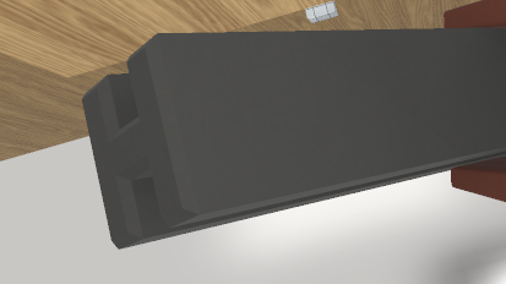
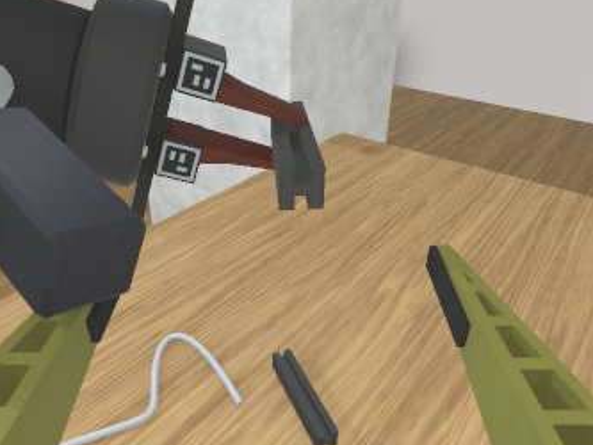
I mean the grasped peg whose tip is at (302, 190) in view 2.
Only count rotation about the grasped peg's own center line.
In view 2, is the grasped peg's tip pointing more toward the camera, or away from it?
toward

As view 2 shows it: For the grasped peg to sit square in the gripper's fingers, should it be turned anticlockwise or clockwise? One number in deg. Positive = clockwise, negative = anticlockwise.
18

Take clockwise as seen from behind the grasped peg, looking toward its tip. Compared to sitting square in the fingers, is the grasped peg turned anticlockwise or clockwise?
clockwise

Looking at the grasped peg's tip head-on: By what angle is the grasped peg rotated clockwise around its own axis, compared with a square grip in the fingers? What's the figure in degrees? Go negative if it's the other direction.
-18
